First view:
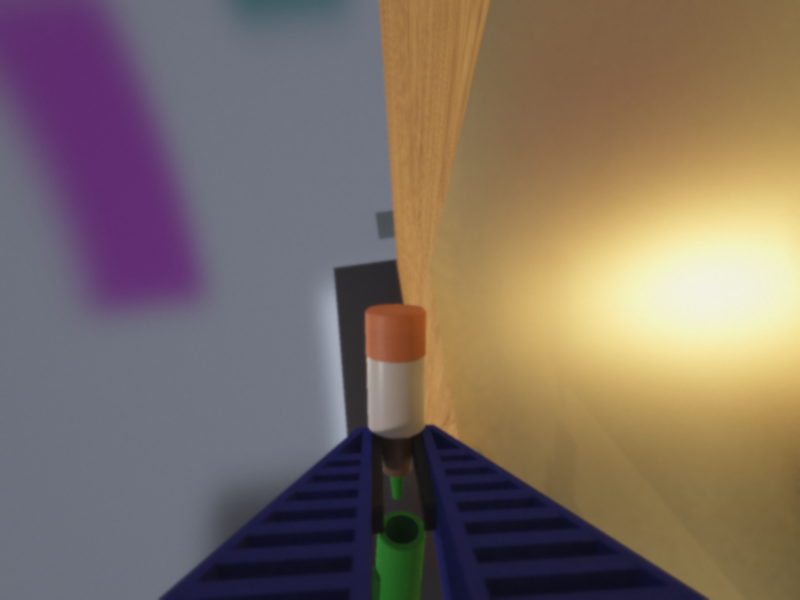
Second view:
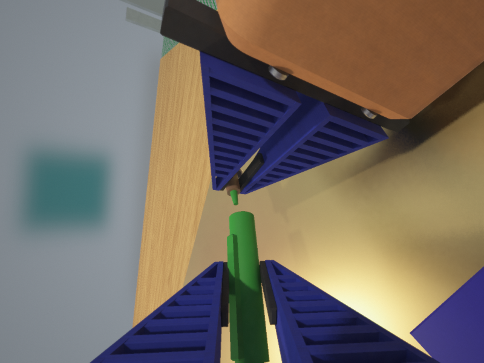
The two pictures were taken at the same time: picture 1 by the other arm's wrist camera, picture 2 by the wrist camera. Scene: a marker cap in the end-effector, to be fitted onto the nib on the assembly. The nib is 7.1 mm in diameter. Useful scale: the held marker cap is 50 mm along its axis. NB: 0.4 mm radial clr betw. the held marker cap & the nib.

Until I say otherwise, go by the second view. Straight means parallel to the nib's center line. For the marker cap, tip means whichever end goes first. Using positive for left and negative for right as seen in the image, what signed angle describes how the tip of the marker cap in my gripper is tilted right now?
-6°

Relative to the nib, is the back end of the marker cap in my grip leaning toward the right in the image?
No

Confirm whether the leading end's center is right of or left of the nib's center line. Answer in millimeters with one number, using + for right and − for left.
1

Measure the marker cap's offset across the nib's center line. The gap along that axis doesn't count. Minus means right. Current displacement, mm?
-1 mm

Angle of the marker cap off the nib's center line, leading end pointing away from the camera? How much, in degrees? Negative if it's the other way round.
-4

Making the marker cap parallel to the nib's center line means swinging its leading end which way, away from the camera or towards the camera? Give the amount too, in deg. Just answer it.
4° away

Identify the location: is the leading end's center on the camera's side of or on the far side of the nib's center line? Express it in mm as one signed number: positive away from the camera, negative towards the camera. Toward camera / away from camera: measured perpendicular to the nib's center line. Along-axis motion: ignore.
0
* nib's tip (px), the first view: (397, 496)
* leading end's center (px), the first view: (401, 529)
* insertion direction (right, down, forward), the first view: [-0.01, -0.99, -0.14]
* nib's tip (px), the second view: (235, 204)
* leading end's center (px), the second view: (241, 216)
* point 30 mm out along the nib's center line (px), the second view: (248, 270)
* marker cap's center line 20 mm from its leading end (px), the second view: (245, 264)
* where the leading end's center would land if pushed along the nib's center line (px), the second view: (238, 202)
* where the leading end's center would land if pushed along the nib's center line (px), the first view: (401, 499)
